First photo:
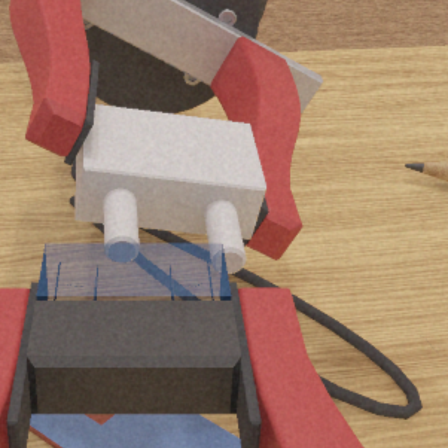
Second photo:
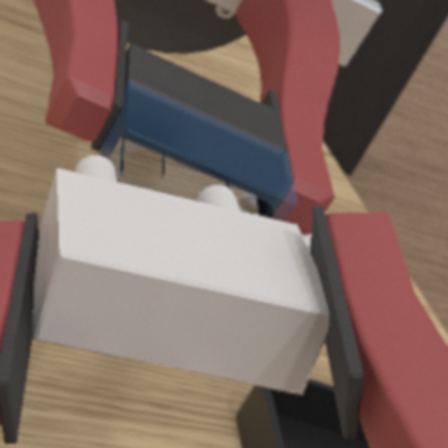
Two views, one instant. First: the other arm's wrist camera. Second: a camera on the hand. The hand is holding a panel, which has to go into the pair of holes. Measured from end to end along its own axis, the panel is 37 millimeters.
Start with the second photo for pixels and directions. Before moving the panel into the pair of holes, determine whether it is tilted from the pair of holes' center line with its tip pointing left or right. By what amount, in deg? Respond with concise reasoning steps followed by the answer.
Tip at [155, 187]
30 mm back along its center line: [179, 294]
If it were straight, that would be at [155, 317]
The difference has a component of 24.9 px right
At about 8.4 px/mm, that's 24.9 / 8.4 = 3.0 mm
Its back end leans asin(3.0 / 30) = 6° that way, so its tip points left
Final answer: 6° left
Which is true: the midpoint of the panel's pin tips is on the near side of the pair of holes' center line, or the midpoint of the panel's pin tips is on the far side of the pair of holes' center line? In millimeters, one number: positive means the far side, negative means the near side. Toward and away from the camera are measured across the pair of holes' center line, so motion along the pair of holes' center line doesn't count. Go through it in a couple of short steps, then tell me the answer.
The second photo: tip at [155, 187], pair of holes at [197, 194]
The first photo: tip at [176, 257], pair of holes at [133, 269]
Let g be the gap along the axis, d the offset away from the second photo's camera, and s the offset to the right in the second photo
s ≈ -6.0 mm
In the second photo it looks -1.3 mm out along the axis: 0.53 g + 0.85 d + 0.03 s = -1.3
In the first photo it looks 1.9 mm out along the axis: 0.52 g - 0.75 d + 0.41 s = 1.9
Solving: g = 3.4 mm, d = -3.4 mm
Final answer: -3.4
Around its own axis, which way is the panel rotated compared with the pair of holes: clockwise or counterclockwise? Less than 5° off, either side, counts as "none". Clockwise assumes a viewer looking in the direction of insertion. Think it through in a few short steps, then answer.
Across its tip, its midline runs from [75, 168] to [233, 205]
Matched to the pair of holes, that would run from [80, 156] to [228, 216]
So it's rolled about 9° counterclockwise
Final answer: counterclockwise
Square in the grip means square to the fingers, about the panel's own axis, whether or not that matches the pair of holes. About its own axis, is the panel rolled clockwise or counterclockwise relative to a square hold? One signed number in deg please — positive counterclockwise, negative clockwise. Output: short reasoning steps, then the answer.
Across its tip, its midline runs from [75, 168] to [233, 205]
Square in the fingers, that would run from [73, 192] to [237, 181]
So it's rolled about 19° clockwise
Final answer: -19
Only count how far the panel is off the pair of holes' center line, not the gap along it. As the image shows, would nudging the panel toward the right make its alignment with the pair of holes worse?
No
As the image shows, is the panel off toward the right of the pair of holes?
No
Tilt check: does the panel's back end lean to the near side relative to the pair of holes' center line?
yes
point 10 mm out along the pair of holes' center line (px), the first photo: [133, 238]
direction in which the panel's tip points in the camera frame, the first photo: [0.04, 0.65, -0.76]
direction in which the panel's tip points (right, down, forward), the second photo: [-0.08, -0.46, 0.88]
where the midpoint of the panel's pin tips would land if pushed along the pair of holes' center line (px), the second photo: [155, 175]
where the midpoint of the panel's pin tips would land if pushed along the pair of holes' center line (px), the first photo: [177, 268]
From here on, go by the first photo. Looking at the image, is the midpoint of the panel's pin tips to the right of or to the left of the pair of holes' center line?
right
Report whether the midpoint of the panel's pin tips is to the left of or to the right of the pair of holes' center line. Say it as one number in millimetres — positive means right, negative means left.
7.0
